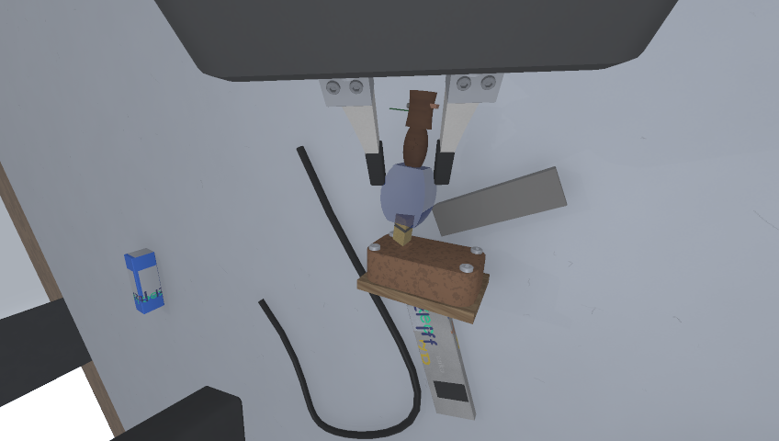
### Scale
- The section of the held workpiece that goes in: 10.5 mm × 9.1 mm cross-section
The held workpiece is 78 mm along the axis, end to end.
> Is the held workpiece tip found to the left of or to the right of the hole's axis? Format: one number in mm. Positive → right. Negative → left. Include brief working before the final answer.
Leading end at (402, 241), hole at (403, 245)
Gap along the axis ≈ 2.5 mm
Pushed straight in, it lands at (401, 246)
Its miss has a component of 1.0 px left
Scale that way ≈ 1.77 px/mm
Offset = 1.0 / 1.77 = 0.6 mm
Answer: -0.6

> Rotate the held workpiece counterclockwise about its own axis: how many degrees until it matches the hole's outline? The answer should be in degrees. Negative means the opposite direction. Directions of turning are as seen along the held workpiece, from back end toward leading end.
+1

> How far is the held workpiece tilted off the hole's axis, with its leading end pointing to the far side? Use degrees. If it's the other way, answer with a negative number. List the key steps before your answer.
If it were straight, the held workpiece would be seen about 68° from end-on
It's seen about 66° from end-on
Its back end leans 68 - 66 = 2° to the near side, so its leading end points to the far side
Answer: +2

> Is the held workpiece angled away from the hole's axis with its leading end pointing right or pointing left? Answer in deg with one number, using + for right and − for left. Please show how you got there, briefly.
Leading end at (402, 241)
50 mm back along its center line: (414, 151)
If it were straight, that would be at (405, 150)
The difference has a component of 9.0 px right
At about 1.99 px/mm, that's 9.0 / 1.99 = 4.5 mm
Its back end leans asin(4.5 / 50) = 5° that way, so its leading end points left
Answer: -5

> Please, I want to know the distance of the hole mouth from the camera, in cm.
16.8 cm

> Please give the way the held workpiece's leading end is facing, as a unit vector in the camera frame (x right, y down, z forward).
[-0.11, 0.93, 0.35]
